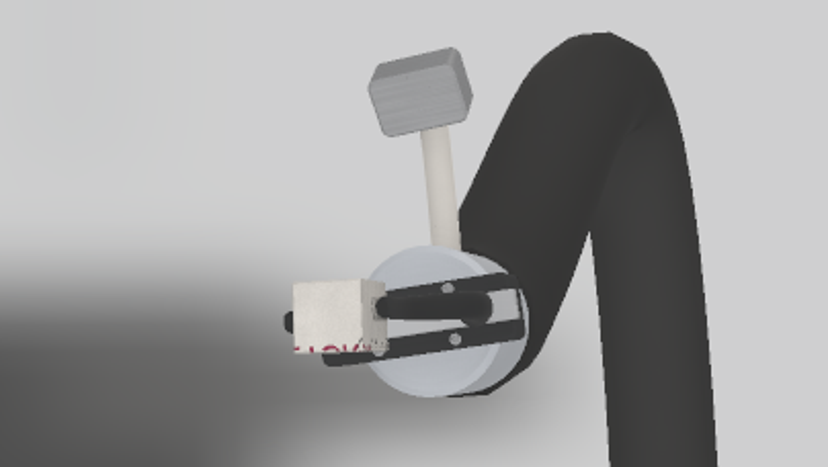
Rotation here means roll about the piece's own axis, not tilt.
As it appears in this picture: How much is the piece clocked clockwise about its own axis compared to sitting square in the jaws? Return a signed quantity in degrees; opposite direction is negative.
6.0

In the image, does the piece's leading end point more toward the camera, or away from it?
Toward

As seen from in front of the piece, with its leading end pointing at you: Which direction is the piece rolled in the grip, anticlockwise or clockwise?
Clockwise
